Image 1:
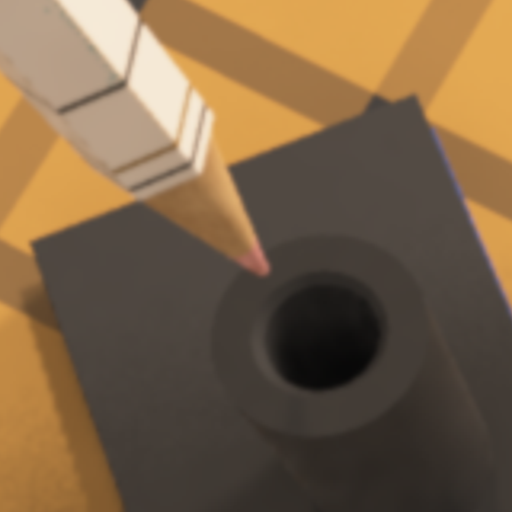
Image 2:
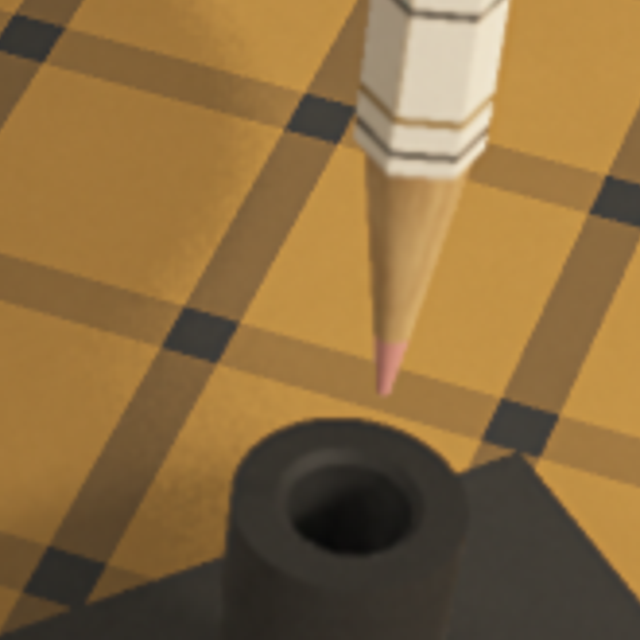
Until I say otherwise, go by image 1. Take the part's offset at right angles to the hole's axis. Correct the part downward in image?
Yes

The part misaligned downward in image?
No

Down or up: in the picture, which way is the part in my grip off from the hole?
up

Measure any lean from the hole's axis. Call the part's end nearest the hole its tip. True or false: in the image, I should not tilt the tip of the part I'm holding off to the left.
False

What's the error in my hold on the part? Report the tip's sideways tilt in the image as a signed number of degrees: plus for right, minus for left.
5°

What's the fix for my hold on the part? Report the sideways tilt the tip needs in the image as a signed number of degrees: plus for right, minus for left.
-5°

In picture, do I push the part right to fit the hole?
Yes

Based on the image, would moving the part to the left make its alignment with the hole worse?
Yes
